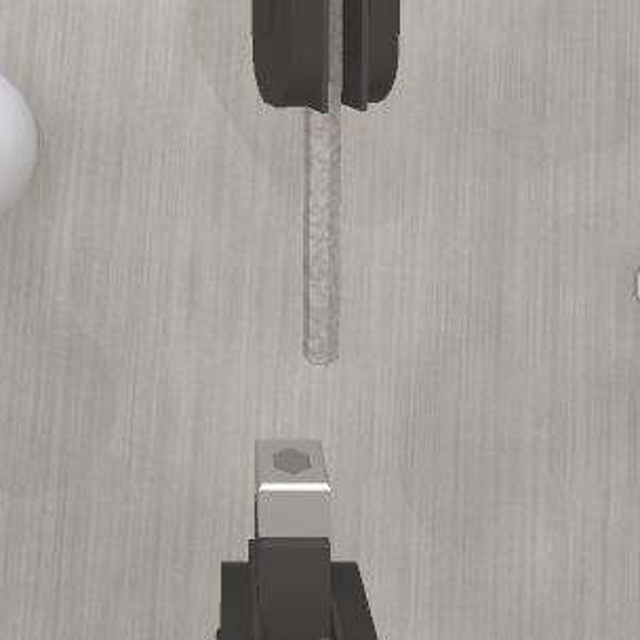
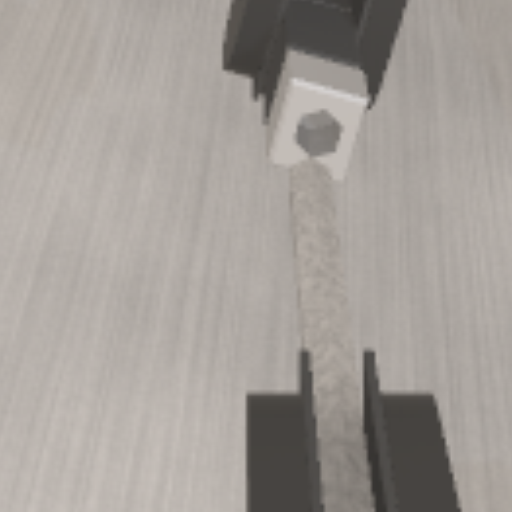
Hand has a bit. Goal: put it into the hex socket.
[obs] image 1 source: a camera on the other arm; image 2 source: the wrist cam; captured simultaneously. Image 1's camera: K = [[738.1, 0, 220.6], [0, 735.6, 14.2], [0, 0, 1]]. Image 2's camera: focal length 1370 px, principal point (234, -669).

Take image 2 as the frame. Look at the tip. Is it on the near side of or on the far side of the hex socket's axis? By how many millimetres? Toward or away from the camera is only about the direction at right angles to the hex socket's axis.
4.3 mm to the near side
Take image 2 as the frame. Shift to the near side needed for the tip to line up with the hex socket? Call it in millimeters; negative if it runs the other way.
-4.3
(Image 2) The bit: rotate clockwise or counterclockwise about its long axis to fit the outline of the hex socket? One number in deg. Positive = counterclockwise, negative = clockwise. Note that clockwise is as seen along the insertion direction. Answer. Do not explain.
-13
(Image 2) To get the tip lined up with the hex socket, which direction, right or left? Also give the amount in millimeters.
1.3 mm right
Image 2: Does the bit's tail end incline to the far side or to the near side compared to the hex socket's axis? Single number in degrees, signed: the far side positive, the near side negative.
0
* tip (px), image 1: (320, 357)
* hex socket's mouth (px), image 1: (291, 460)
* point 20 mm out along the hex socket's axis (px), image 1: (292, 291)
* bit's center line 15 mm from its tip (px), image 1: (321, 223)
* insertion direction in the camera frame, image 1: [0.00, 1.00, 0.05]
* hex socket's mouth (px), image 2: (318, 133)
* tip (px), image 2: (309, 177)
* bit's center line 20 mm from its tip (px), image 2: (326, 345)
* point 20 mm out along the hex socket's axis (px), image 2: (335, 272)
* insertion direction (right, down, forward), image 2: [-0.01, 0.02, 1.00]
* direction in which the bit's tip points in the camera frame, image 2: [-0.01, 0.02, 1.00]
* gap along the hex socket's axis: 14.0 mm
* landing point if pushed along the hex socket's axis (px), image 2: (300, 91)
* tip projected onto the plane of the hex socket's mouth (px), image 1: (319, 481)
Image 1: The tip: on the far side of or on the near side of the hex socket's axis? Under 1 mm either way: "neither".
near side
